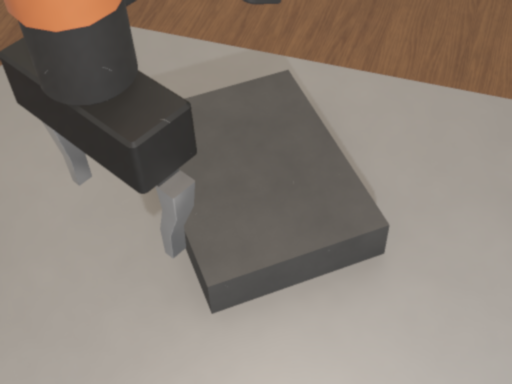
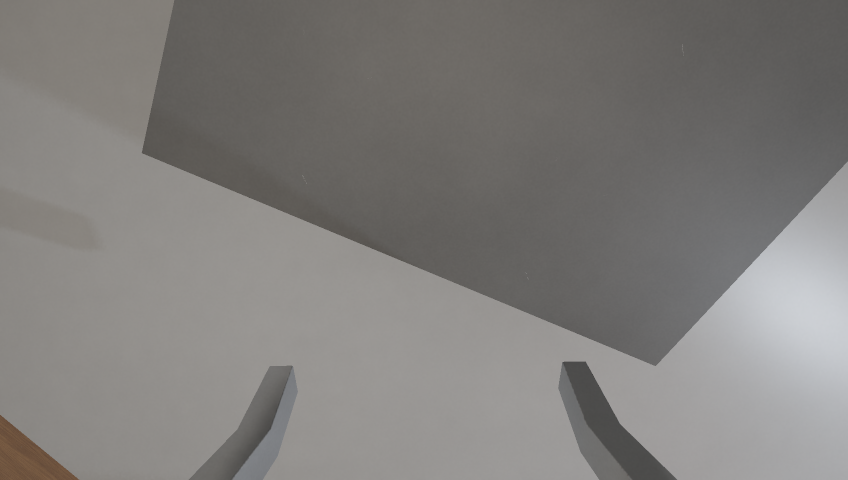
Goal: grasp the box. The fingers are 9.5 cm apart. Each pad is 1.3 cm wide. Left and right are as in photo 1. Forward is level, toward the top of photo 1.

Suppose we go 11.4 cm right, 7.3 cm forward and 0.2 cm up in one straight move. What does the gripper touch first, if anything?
Nothing
